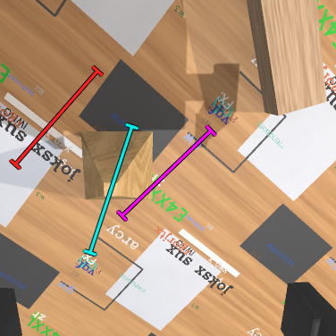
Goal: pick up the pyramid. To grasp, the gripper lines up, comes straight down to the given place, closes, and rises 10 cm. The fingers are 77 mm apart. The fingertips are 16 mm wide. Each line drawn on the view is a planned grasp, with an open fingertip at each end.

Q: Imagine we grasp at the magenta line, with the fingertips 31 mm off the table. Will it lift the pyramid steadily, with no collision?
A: No.
